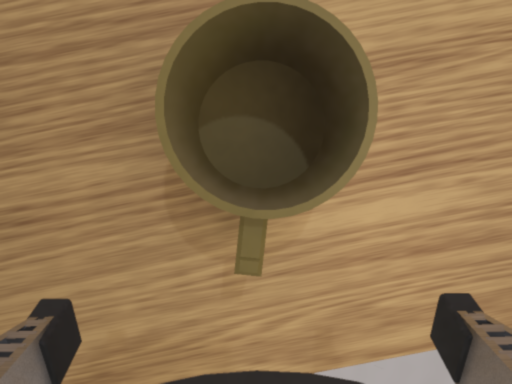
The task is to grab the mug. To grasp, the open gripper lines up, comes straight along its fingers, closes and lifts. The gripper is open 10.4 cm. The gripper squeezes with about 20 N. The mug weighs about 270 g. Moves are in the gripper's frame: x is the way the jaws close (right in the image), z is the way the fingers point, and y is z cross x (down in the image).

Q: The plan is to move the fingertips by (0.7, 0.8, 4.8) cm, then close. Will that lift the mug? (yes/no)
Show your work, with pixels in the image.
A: Open fingertips: (143, 249) and (398, 245)
Their height above the table: 9.8 cm
Way in: clear.
Between the pads: nothing. They close 0.6 cm short of it.
Answer: no

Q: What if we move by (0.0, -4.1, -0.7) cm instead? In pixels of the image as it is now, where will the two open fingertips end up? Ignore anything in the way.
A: (29, 208) and (478, 202)
